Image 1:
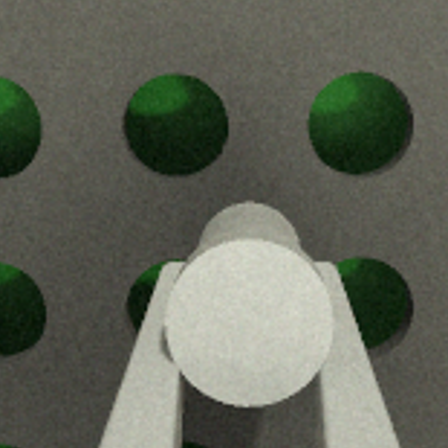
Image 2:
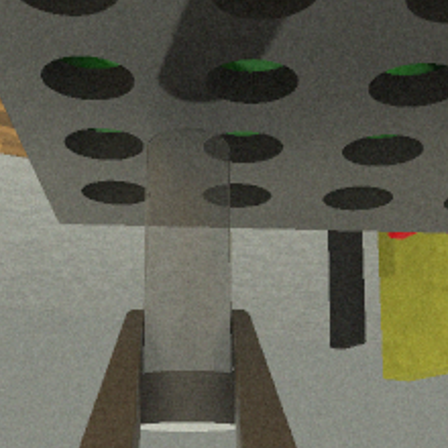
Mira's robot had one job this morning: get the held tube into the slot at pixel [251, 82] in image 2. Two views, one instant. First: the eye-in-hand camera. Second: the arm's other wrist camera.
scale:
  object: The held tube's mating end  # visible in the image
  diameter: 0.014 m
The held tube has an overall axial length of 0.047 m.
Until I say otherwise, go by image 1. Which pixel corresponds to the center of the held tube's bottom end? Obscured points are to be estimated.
[249, 252]
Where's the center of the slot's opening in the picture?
[177, 311]
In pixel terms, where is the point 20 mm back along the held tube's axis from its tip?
[249, 277]
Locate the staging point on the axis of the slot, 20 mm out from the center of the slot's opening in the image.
[173, 344]
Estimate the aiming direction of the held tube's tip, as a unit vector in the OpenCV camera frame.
[0.00, -0.08, 1.00]
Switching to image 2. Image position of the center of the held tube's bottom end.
[187, 142]
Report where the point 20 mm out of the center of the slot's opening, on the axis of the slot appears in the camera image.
[250, 199]
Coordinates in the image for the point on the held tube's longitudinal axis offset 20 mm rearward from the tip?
[187, 256]
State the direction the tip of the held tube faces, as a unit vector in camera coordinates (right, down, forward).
[0.00, -0.96, 0.29]
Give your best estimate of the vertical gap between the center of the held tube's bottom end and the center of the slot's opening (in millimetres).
6.6
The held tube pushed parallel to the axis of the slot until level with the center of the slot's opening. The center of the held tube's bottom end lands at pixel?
[188, 107]
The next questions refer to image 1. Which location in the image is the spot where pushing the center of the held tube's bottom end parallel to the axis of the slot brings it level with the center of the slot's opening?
[248, 245]
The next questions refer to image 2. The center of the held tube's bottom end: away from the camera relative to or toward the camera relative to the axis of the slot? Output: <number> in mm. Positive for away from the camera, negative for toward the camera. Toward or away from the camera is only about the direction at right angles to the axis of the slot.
9.3
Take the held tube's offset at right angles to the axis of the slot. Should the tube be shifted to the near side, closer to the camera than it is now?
Yes
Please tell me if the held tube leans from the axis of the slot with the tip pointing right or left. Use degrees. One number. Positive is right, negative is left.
-2
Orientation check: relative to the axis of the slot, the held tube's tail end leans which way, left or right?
Right
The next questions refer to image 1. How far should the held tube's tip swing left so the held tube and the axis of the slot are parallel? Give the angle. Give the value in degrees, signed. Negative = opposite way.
2
